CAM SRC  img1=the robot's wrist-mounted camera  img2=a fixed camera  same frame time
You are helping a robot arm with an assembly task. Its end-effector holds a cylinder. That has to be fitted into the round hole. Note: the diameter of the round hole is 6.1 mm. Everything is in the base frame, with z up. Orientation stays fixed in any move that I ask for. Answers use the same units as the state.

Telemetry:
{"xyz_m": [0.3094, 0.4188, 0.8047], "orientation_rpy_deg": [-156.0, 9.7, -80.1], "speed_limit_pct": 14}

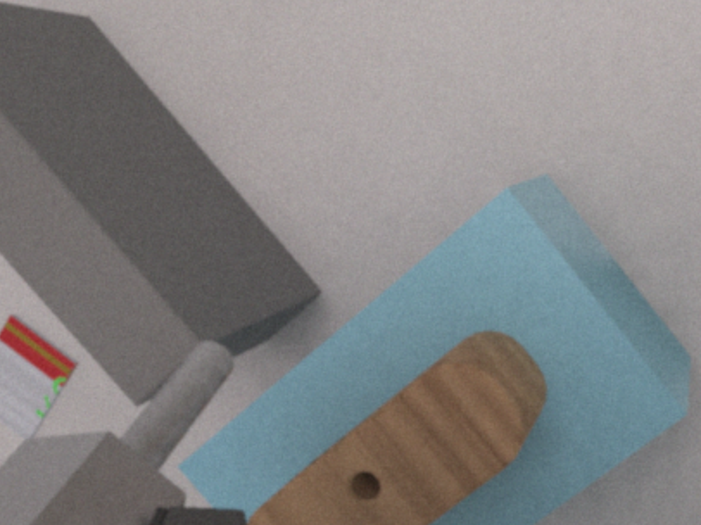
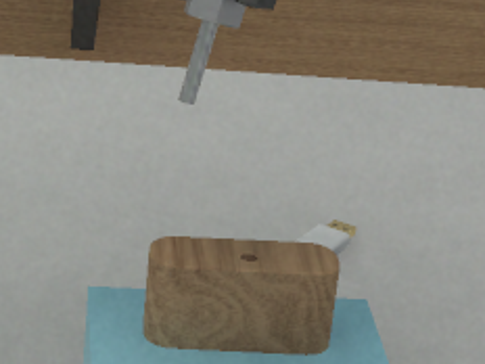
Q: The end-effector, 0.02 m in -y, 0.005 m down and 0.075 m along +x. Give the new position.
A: [0.3844, 0.3988, 0.7997]
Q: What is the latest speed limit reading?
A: 14%
